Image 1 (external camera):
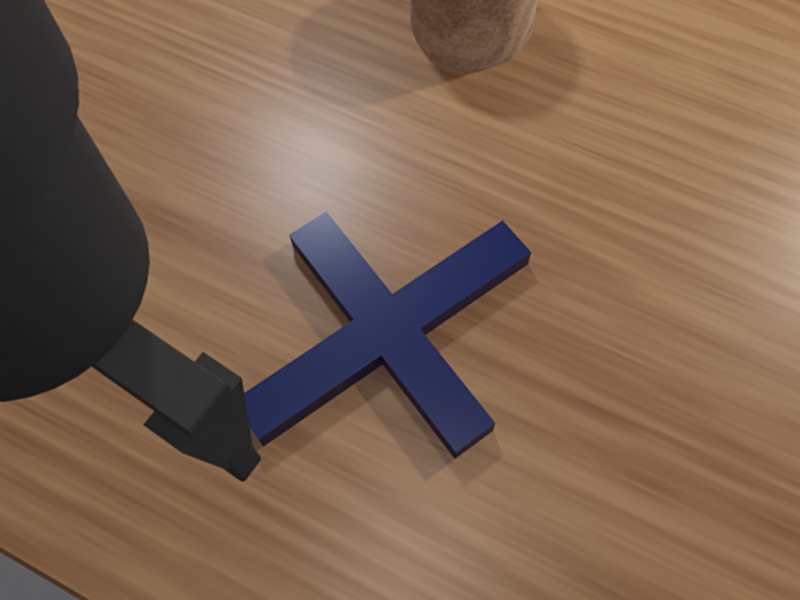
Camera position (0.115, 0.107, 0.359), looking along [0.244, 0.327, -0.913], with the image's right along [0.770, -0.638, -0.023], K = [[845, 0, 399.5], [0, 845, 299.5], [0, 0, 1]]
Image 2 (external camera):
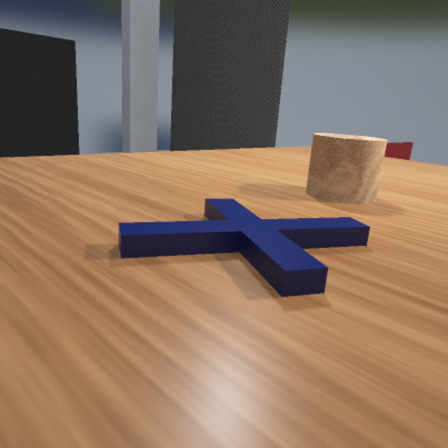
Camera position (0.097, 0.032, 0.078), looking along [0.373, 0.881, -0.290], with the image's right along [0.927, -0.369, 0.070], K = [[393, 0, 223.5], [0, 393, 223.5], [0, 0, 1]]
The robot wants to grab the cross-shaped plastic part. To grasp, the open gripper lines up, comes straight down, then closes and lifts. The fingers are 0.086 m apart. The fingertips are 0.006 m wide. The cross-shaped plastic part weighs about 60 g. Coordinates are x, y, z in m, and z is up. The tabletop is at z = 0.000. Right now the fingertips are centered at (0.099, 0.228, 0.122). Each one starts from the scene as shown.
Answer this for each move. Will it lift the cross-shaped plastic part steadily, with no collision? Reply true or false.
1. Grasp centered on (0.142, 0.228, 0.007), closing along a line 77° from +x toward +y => true
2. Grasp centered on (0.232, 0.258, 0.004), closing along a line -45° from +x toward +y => false
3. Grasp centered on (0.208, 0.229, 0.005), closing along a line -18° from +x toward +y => false
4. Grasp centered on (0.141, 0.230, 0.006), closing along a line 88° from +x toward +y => true
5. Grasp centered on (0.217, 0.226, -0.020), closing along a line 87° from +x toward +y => false
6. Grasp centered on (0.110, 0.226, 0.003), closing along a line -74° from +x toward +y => false
